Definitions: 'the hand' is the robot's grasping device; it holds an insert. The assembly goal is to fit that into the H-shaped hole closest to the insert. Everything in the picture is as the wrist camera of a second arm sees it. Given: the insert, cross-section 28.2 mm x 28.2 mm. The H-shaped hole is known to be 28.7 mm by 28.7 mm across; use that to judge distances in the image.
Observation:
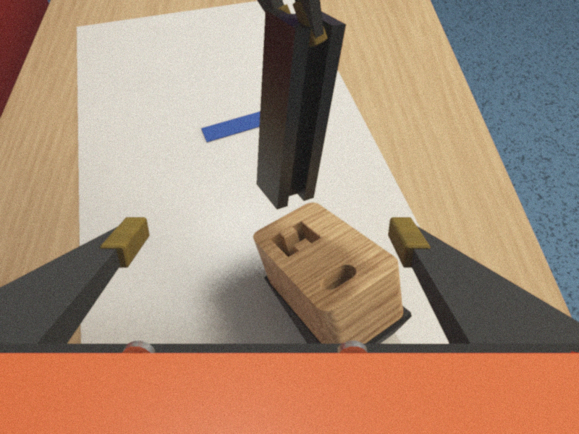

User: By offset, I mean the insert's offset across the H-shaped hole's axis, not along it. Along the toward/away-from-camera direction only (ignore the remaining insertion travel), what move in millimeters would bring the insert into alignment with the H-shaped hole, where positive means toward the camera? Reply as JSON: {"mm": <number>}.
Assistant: {"mm": -6.7}
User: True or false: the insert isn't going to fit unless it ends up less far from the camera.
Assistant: False
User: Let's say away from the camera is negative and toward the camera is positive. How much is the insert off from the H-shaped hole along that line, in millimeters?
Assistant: +6.7 mm
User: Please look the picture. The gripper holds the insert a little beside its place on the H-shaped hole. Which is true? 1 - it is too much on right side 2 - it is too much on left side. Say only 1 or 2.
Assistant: 1
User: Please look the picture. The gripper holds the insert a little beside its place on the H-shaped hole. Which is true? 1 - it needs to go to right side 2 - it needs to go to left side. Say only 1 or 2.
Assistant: 2
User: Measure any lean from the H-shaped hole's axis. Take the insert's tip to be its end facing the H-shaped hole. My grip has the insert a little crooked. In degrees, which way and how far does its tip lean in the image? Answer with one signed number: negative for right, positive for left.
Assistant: 18°
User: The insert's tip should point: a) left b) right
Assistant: b
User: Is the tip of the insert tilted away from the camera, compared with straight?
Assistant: Yes
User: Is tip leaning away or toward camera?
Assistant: away
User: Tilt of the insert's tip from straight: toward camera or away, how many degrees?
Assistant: Away, 10°
